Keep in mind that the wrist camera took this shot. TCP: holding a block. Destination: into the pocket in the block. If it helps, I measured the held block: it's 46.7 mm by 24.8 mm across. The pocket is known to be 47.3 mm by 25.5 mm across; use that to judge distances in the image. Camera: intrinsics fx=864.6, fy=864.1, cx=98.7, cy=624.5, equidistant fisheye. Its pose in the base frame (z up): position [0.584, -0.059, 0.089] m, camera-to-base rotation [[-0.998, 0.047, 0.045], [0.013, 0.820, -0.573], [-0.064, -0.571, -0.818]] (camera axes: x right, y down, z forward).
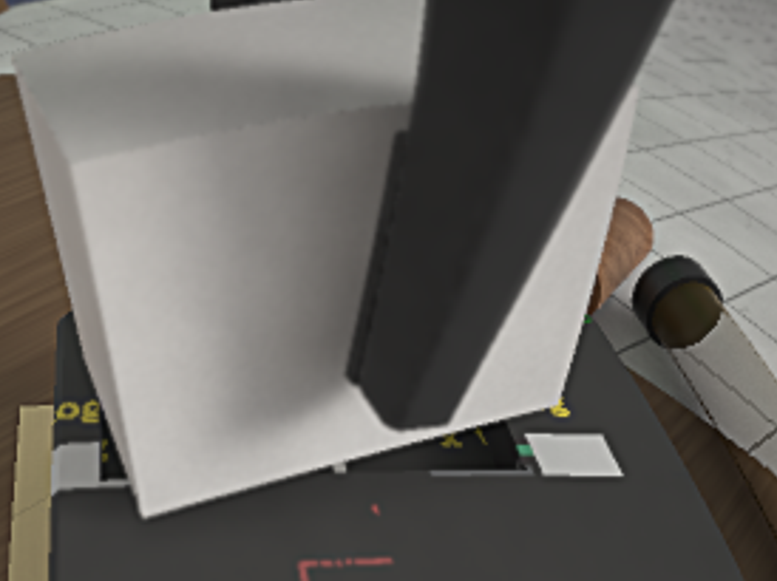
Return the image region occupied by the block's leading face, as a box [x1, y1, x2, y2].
[84, 272, 557, 517]
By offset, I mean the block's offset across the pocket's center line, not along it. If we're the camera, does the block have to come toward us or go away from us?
away from us
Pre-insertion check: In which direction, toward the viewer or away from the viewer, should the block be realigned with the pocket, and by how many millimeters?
Away from the viewer, 2.9 mm
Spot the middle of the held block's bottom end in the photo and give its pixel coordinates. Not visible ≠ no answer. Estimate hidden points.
(319, 374)
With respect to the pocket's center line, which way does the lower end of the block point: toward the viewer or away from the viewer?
Away
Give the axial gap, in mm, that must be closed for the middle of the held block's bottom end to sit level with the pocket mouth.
5.4 mm
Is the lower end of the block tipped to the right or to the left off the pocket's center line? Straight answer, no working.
Right
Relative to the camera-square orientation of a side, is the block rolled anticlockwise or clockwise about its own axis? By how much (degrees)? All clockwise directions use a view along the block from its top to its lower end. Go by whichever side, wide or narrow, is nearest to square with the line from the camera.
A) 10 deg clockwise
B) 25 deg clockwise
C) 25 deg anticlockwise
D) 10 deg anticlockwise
C
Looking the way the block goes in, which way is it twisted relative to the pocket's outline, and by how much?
Counterclockwise, 13°
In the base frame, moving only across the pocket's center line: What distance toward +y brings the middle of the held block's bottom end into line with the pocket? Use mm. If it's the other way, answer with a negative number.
-3.1
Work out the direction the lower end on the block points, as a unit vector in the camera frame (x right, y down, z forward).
[0.16, 0.51, 0.84]
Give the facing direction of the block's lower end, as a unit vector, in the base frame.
[-0.10, -0.06, -0.99]
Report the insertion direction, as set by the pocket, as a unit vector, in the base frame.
[0.00, 0.00, -1.00]
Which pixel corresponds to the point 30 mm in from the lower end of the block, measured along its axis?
(321, 124)
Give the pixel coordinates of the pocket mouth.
(304, 394)
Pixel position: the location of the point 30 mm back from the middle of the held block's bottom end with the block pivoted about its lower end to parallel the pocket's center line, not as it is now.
(350, 116)
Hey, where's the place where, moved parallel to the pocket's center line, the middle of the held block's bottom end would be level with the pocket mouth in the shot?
(313, 412)
